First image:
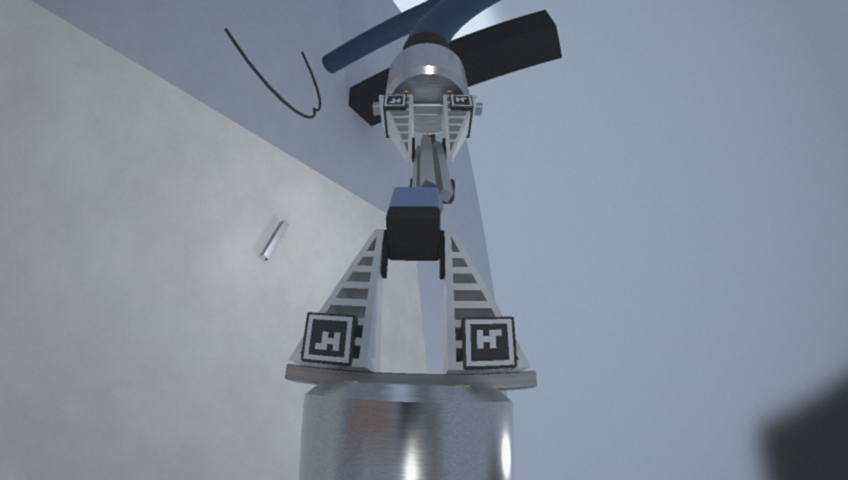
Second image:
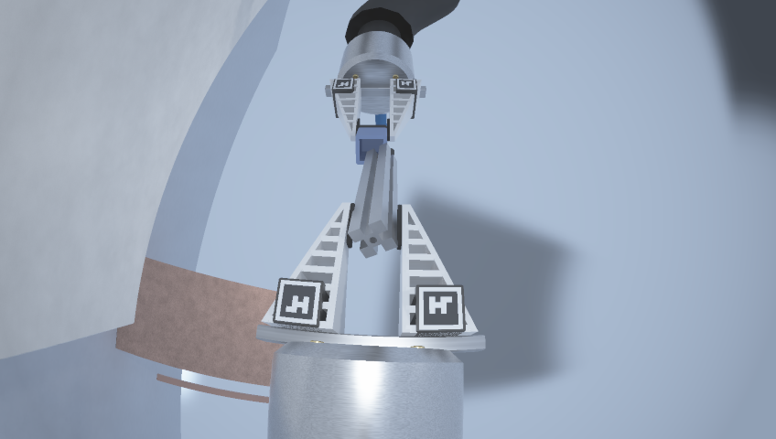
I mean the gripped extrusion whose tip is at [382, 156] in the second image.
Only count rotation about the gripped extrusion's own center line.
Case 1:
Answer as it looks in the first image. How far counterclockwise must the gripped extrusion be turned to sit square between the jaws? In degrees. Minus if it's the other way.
+28
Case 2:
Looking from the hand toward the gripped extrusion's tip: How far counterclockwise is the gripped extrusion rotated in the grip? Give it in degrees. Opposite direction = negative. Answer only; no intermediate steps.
+28
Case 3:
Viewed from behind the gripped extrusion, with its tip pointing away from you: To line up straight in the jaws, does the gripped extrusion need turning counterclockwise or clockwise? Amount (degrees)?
28 degrees clockwise
